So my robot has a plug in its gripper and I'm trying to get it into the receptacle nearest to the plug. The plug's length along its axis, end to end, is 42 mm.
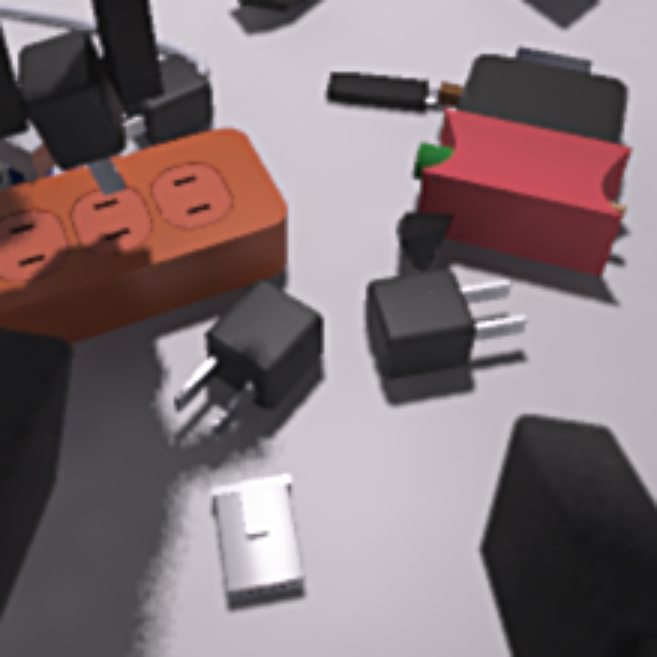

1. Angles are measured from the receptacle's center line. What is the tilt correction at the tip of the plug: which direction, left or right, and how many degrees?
Left, 12°

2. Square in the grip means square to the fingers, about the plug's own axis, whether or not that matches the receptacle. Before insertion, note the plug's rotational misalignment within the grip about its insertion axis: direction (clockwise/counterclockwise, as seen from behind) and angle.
Clockwise, 10°

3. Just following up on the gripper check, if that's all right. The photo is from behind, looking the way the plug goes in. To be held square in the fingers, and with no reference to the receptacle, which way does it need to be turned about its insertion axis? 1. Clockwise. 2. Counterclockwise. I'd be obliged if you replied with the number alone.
2

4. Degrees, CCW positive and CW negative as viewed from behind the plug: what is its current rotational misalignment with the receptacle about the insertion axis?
-10°

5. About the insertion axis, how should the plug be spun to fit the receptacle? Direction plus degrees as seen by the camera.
CCW 10°

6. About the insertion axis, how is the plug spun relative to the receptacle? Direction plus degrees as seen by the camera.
CW 10°

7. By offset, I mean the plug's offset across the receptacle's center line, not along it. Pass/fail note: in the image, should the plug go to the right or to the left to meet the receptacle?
To the left

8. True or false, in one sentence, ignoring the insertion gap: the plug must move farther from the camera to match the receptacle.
True, it must move farther from the camera.
